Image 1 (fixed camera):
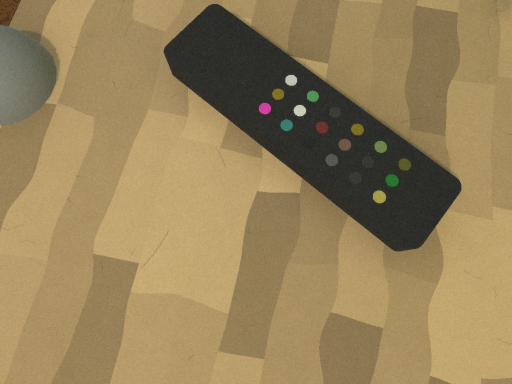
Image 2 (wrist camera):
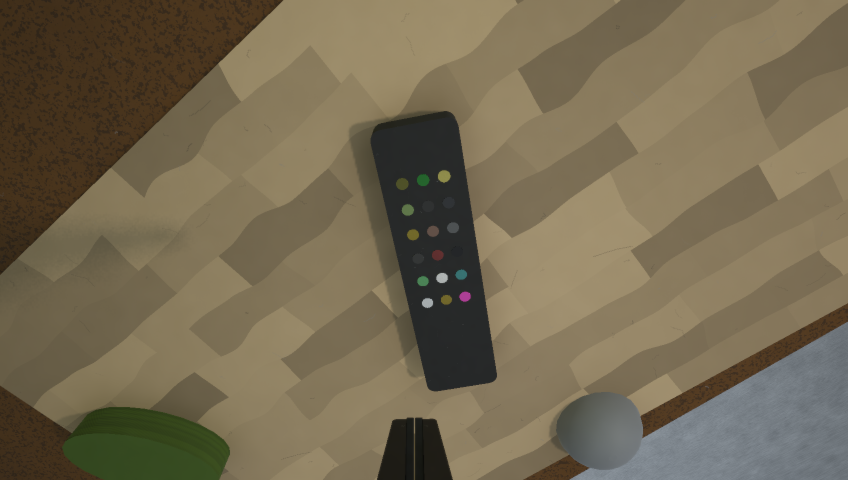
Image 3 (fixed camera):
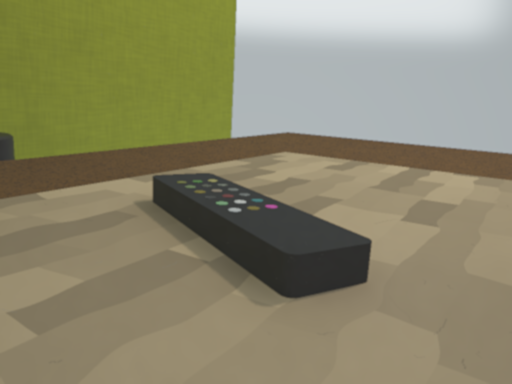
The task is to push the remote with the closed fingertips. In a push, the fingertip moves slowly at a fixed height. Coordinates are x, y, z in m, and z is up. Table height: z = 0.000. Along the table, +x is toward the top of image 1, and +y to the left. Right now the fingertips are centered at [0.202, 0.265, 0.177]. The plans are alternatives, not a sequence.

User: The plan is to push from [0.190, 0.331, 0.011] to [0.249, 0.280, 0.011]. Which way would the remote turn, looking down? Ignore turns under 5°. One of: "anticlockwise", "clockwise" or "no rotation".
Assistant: clockwise

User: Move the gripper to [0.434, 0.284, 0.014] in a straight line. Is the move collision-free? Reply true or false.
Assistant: true

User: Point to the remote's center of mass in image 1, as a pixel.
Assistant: [302, 122]

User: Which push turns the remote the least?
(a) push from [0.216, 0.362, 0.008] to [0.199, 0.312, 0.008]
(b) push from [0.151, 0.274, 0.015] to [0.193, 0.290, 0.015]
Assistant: (a)

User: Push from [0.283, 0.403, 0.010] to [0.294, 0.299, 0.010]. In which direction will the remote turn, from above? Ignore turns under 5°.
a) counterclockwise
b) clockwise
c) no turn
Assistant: b

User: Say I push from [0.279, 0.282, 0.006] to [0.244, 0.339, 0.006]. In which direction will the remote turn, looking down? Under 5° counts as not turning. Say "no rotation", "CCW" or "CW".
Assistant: CCW

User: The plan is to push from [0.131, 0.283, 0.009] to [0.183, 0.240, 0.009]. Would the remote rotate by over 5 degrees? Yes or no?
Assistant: Yes

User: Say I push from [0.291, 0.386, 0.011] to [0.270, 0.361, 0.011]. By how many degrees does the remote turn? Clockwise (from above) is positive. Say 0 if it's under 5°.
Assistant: 0
